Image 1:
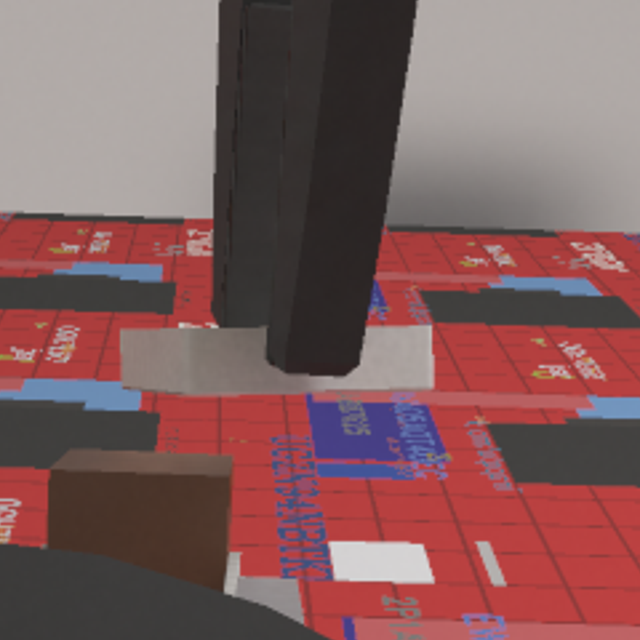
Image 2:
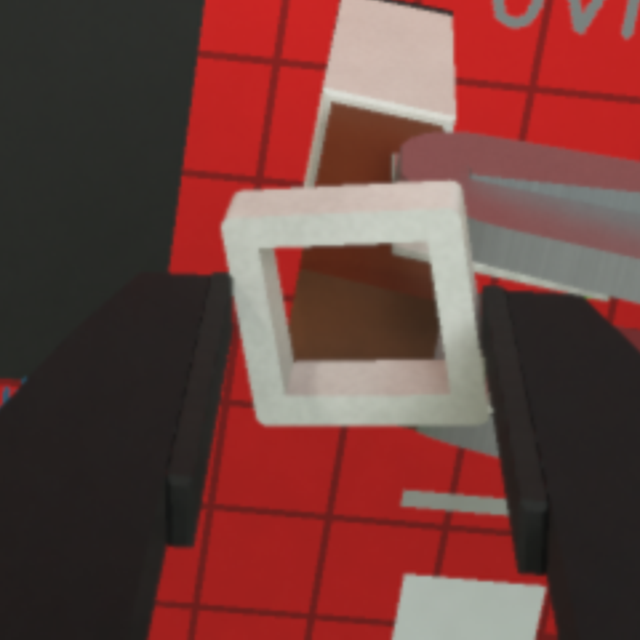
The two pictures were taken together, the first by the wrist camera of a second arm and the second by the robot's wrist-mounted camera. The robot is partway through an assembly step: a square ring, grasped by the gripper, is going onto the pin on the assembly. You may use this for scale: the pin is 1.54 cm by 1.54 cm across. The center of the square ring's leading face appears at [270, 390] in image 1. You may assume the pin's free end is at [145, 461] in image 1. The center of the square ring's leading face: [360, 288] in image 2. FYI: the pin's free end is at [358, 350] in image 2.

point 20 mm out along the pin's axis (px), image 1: [154, 239]
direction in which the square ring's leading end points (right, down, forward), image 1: [0.01, 1.00, -0.07]
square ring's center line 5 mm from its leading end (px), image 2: [355, 317]
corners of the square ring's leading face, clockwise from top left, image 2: [231, 190], [461, 178], [491, 388], [267, 390]
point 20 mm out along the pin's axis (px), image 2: [347, 473]
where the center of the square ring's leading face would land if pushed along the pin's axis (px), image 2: [364, 255]
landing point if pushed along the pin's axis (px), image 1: [267, 464]
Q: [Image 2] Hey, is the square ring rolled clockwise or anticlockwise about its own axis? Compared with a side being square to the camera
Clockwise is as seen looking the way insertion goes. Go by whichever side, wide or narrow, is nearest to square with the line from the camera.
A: anticlockwise
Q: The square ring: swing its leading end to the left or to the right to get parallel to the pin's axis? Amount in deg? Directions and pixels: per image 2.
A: 3 deg left
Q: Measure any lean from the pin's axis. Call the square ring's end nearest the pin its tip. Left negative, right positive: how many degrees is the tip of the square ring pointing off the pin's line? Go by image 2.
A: 3°
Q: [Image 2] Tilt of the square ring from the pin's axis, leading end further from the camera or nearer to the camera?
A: nearer
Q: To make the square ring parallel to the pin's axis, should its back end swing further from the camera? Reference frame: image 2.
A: no
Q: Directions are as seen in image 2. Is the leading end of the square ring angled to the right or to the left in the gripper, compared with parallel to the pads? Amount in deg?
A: 6 deg right
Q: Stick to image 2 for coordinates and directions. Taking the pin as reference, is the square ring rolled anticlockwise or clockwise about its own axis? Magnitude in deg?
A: 19 deg anticlockwise
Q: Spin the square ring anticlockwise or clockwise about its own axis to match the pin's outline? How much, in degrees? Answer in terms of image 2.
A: 19 deg clockwise
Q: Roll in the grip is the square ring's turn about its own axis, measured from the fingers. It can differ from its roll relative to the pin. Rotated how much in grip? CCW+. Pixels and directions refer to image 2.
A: +9°
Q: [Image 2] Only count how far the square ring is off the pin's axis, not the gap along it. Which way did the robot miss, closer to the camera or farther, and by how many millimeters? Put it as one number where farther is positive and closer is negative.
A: -11.1 mm
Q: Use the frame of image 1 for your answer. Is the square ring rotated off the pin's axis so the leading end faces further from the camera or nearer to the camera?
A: nearer
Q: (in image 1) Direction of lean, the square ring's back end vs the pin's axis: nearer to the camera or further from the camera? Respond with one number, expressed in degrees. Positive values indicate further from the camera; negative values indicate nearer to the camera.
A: 3
